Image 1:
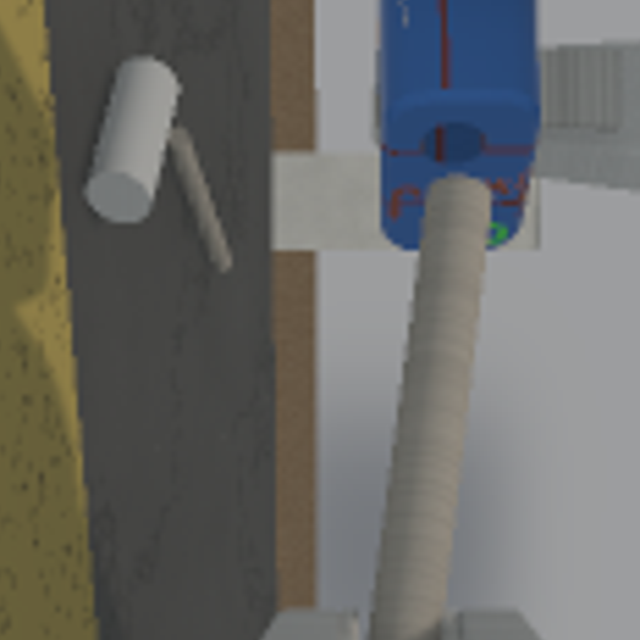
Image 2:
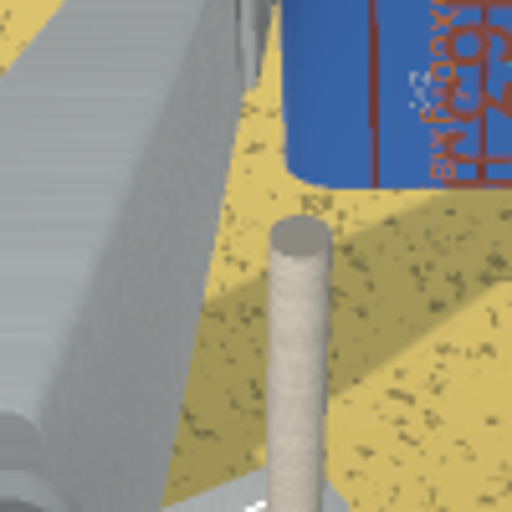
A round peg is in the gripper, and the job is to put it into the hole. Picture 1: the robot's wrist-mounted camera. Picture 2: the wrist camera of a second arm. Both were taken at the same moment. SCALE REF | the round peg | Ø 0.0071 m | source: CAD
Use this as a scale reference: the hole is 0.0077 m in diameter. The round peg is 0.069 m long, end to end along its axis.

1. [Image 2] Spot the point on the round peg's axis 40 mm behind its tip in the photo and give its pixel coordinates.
(295, 484)
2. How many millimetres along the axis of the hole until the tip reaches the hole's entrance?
11 mm
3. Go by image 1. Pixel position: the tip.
(459, 196)
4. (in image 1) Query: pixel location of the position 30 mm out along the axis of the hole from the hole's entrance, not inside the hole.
(459, 388)
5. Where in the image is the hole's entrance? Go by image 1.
(453, 144)
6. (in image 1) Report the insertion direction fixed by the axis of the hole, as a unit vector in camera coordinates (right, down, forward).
[0.00, -0.97, 0.24]
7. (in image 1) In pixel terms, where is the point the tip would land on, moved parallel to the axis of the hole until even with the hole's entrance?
(457, 103)
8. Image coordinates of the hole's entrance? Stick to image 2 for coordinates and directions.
(364, 145)
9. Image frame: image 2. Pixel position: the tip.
(300, 235)
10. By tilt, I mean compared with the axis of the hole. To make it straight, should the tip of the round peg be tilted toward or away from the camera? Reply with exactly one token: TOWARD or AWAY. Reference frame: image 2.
AWAY
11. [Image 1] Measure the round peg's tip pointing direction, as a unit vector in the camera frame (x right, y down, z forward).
[0.13, -0.95, 0.29]
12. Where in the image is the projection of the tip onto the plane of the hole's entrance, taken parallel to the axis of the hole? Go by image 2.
(297, 145)
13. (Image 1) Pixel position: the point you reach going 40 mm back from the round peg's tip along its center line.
(416, 542)
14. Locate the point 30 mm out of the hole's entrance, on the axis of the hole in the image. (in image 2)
(367, 375)
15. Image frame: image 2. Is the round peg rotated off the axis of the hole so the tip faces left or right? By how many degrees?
right, 3°
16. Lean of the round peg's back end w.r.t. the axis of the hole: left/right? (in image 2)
left
